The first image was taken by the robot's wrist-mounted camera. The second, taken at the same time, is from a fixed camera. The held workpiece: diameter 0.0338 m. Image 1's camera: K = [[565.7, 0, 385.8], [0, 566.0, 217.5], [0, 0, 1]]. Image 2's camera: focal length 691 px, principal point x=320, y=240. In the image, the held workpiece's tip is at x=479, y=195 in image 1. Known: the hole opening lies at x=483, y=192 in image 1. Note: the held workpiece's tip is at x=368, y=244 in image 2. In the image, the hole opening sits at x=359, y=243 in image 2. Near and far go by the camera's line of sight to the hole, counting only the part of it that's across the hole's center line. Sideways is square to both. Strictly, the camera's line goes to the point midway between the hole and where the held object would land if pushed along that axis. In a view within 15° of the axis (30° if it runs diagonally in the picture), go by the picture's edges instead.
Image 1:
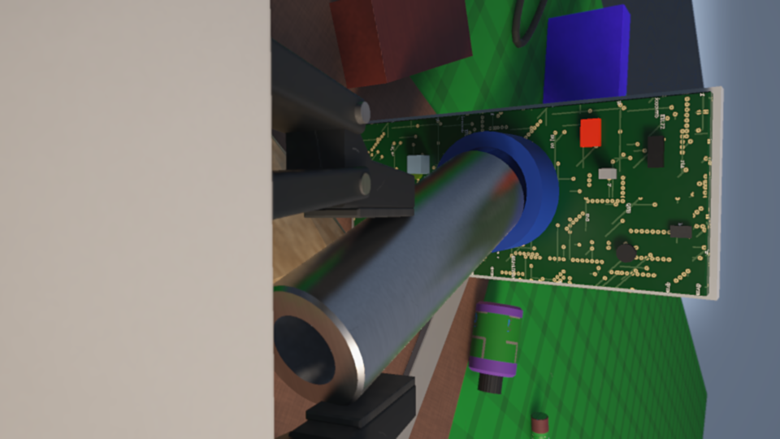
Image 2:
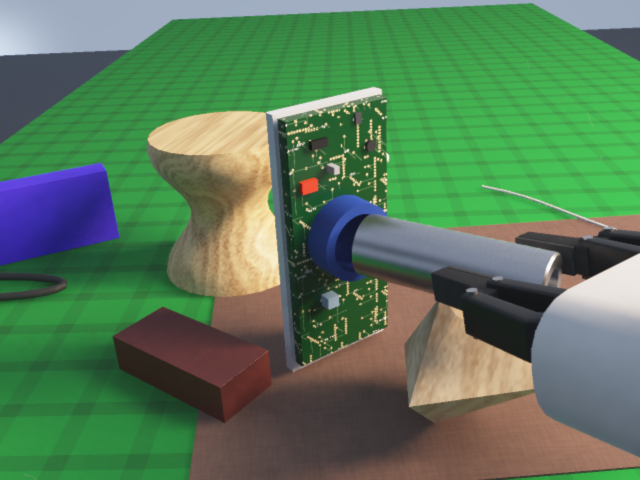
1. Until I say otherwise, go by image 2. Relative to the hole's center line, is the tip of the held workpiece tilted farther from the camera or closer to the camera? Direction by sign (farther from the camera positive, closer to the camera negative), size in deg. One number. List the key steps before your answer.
If it were straight, the held workpiece would be seen about 46° from end-on
It's seen about 63° from end-on
Its back end leans 63 - 46 = 17° farther from the camera, so its tip points closer to the camera
Final answer: -17
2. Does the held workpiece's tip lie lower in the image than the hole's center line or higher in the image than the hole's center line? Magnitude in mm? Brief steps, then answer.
Tip at x=368, y=244, hole at x=359, y=243
Gap along the axis ≈ 6.1 mm
Pushed straight in, it lands at x=361, y=240
Its miss has a component of 2.9 px up in the image
Scale that way ≈ 1.83 px/mm
Offset = 2.9 / 1.83 = 1.6 mm
Final answer: higher, 1.6 mm
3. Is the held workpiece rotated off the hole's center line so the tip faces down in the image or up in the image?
down
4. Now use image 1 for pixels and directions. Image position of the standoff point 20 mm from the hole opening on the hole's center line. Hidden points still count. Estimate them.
x=457, y=193
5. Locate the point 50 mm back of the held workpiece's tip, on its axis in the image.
x=408, y=257
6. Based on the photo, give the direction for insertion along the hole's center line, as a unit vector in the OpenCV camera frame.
[0.59, -0.05, 0.81]
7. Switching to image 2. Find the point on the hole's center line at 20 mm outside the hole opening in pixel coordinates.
x=383, y=256
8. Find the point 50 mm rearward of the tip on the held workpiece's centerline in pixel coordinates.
x=454, y=265
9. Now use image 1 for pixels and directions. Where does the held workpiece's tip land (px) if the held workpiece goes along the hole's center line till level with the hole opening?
x=486, y=194
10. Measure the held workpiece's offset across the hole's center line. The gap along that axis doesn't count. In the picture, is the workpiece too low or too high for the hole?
It's too low in the picture.
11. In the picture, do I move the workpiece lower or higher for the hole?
Move it higher in the picture.
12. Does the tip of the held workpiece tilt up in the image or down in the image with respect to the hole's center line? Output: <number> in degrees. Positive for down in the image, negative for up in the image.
-21
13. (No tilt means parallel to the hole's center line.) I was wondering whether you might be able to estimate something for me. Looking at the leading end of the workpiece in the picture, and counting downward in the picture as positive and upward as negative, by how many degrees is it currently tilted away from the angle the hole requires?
-21°
